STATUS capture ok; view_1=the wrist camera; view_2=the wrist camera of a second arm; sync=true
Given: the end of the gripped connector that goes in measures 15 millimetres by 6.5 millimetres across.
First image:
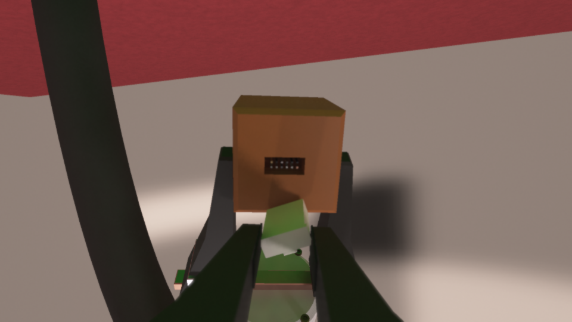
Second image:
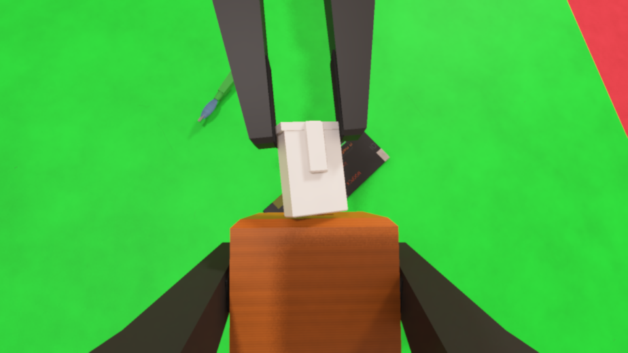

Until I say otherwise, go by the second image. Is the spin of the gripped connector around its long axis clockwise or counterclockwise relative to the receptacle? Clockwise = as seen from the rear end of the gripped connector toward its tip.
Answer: counterclockwise

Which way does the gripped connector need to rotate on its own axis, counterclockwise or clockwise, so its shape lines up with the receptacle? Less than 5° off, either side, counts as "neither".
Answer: clockwise

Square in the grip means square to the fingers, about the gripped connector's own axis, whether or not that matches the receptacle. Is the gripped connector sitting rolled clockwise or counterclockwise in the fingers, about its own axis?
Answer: counterclockwise

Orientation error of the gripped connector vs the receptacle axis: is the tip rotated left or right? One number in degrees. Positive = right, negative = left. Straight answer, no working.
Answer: 5.4

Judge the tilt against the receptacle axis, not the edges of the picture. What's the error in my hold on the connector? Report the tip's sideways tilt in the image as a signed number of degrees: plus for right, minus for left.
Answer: 5.4°

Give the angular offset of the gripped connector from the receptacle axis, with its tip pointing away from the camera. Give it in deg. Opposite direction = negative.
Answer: 0.0

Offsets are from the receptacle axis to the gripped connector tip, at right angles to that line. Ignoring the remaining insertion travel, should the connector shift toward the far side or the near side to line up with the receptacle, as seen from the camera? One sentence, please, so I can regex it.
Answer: It should shift toward the far side.

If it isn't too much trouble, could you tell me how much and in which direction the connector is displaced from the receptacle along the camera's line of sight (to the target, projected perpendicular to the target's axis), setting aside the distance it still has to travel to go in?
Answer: 18.3 mm toward the camera

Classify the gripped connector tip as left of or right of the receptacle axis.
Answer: right

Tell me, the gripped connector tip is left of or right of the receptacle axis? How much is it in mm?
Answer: right, 2.1 mm

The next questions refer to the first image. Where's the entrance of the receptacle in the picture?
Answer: [284, 166]

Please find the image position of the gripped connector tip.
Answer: [287, 211]

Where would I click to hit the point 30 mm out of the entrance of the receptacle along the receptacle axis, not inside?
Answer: [291, 198]

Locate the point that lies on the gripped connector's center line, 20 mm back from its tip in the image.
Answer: [286, 237]

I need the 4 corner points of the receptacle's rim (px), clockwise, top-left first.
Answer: [264, 156], [305, 157], [304, 174], [264, 174]

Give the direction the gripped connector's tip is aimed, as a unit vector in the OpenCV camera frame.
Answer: [0.03, -0.29, 0.96]

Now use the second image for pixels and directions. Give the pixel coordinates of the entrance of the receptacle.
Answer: [308, 214]

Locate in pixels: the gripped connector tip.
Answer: [316, 214]

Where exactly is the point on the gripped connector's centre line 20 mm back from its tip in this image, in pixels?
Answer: [308, 137]

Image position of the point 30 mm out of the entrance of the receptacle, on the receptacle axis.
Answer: [307, 118]

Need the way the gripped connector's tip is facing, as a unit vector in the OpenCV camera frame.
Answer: [0.10, 0.99, -0.06]

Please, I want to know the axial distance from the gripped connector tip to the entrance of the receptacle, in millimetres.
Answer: 1.1 mm

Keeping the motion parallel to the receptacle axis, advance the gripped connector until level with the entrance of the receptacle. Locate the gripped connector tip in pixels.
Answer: [316, 218]

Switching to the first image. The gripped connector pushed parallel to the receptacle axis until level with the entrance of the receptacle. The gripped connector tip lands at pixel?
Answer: [287, 209]
